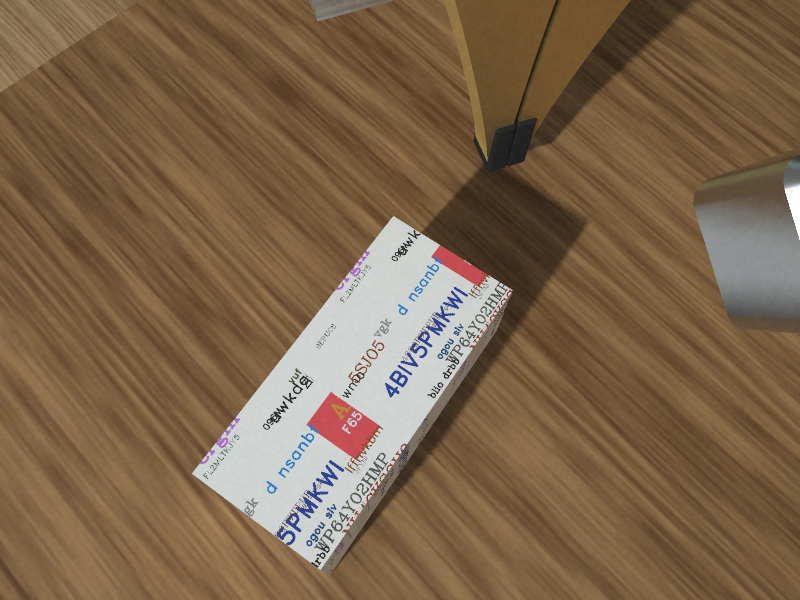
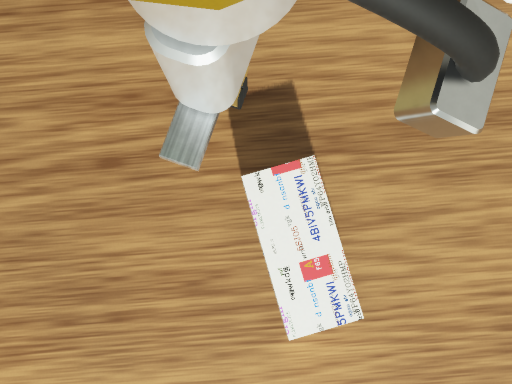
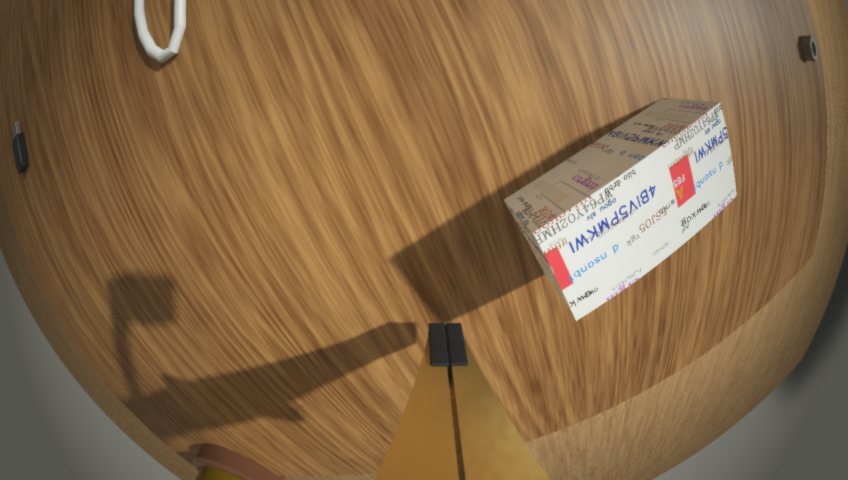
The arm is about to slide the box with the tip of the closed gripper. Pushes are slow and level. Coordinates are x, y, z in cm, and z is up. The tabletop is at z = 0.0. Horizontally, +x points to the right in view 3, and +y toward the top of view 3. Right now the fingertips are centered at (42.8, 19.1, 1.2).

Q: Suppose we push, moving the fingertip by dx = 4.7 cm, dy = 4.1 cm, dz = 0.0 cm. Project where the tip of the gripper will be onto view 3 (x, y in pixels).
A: (584, 230)

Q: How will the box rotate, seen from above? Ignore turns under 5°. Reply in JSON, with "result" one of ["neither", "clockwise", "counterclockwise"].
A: {"result": "neither"}
